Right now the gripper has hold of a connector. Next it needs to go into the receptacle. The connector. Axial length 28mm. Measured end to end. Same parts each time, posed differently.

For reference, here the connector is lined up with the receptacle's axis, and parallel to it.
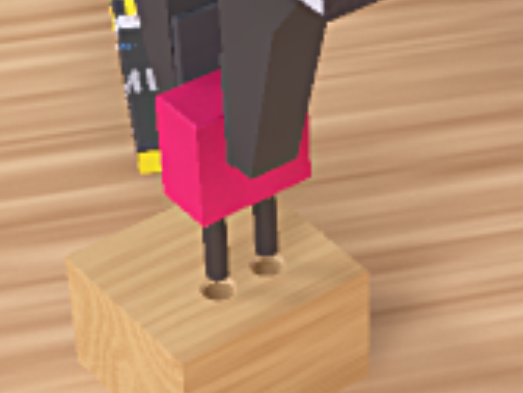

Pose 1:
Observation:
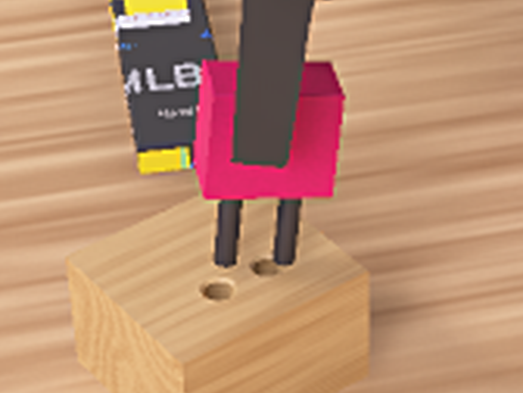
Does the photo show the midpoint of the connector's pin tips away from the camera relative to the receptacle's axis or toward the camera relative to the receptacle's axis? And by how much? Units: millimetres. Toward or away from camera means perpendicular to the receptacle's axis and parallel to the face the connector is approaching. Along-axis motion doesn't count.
2 mm away
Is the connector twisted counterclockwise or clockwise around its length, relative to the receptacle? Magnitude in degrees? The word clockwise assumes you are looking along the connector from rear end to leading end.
26° clockwise
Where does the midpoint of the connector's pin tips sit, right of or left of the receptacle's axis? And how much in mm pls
2 mm right
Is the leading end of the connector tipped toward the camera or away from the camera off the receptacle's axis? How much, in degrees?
5° toward
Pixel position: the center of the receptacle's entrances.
(243, 276)
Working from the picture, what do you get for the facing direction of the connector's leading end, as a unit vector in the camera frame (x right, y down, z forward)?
[-0.16, 0.82, 0.54]
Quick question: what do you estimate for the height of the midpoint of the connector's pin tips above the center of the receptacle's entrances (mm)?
1

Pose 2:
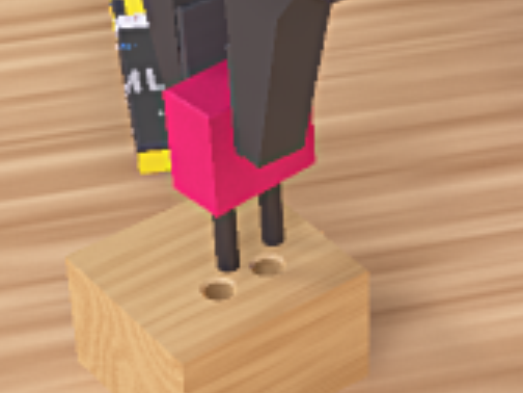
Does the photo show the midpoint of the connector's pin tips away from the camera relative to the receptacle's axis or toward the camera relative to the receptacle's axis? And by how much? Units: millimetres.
5 mm away
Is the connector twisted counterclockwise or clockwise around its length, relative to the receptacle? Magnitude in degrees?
5° counterclockwise
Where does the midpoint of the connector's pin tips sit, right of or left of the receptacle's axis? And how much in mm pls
1 mm right
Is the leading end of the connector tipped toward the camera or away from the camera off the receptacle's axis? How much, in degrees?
1° toward
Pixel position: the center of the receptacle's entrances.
(243, 276)
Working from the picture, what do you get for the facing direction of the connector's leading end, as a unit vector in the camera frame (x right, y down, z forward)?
[-0.02, 0.79, 0.62]
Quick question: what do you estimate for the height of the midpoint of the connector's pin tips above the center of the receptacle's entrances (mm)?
0

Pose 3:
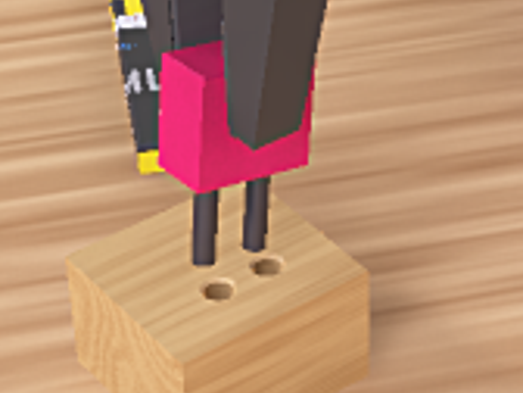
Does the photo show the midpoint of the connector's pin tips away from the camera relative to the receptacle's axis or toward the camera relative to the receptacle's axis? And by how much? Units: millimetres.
5 mm toward
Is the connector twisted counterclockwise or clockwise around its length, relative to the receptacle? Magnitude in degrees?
0°
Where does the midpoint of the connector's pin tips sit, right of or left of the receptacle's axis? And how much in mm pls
2 mm left
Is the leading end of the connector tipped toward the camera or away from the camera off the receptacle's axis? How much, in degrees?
10° toward
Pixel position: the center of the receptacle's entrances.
(243, 276)
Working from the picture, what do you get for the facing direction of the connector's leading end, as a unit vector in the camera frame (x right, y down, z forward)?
[-0.12, 0.88, 0.47]
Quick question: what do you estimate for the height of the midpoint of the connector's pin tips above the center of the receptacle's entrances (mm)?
8

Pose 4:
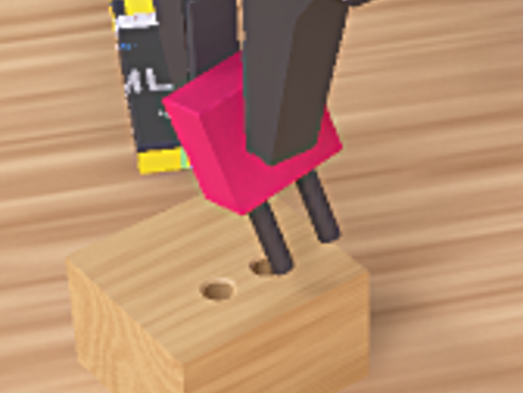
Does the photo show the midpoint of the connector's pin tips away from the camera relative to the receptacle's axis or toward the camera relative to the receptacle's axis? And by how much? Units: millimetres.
0 mm
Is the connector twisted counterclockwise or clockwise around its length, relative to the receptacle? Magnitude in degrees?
0°
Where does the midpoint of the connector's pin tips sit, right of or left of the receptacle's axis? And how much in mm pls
9 mm right
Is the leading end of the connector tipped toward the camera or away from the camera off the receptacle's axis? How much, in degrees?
8° toward
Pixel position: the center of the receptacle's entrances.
(243, 276)
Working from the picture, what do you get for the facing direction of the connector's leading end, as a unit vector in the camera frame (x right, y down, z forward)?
[0.27, 0.80, 0.54]
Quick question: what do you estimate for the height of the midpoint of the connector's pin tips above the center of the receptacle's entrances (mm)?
3

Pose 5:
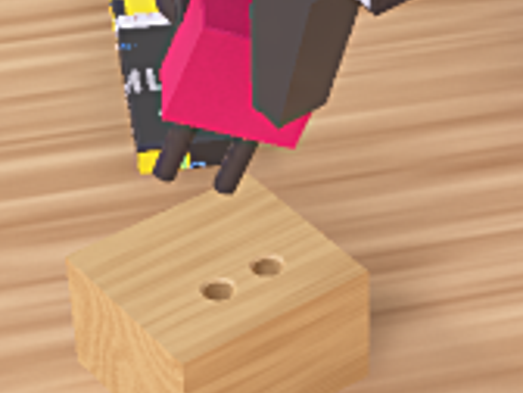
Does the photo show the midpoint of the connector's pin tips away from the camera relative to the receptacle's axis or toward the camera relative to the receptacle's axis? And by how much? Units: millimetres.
4 mm toward
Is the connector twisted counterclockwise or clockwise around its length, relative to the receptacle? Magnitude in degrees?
32° clockwise
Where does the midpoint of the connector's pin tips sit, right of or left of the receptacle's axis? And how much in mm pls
5 mm left
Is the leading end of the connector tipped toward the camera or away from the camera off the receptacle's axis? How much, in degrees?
8° away
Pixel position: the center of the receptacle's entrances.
(243, 276)
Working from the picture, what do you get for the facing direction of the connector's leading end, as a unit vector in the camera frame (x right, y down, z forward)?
[-0.42, 0.65, 0.63]
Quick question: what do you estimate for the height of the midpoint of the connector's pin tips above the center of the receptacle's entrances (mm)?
20

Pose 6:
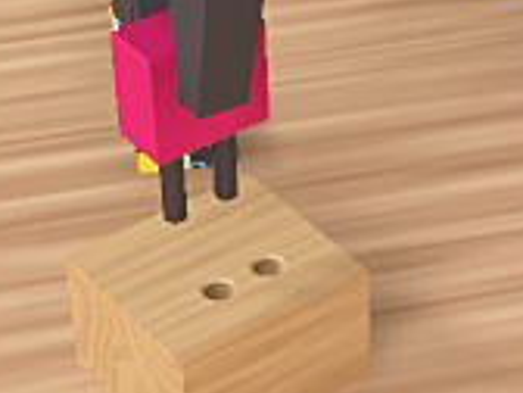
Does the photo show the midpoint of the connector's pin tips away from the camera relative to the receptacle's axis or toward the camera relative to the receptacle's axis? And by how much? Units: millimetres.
3 mm away
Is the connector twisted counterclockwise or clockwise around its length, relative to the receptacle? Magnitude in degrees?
0°
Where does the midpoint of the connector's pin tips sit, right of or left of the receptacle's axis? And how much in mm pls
5 mm left
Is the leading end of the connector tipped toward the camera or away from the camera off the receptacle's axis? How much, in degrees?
0°
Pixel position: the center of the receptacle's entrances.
(243, 276)
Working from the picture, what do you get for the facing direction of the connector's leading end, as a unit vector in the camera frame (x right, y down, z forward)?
[-0.04, 0.77, 0.63]
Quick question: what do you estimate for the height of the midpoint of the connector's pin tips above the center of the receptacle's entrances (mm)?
10

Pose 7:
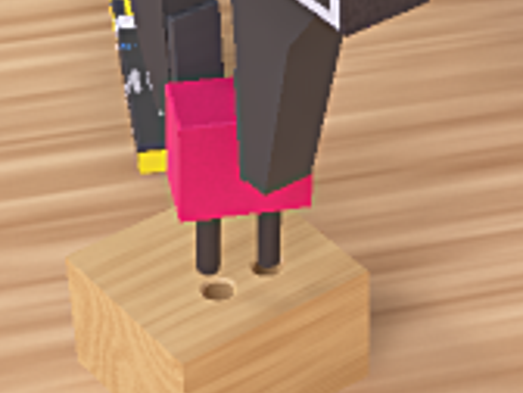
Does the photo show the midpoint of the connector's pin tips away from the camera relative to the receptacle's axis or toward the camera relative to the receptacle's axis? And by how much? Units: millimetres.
3 mm toward
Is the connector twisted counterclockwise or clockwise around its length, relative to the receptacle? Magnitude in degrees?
24° clockwise
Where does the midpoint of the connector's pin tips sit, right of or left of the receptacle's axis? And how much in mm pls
1 mm left
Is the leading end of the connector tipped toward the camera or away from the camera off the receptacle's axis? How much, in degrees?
5° away
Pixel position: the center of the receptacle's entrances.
(243, 276)
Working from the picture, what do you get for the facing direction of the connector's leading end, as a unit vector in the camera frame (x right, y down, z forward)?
[-0.11, 0.72, 0.69]
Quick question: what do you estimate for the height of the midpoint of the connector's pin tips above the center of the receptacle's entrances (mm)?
4
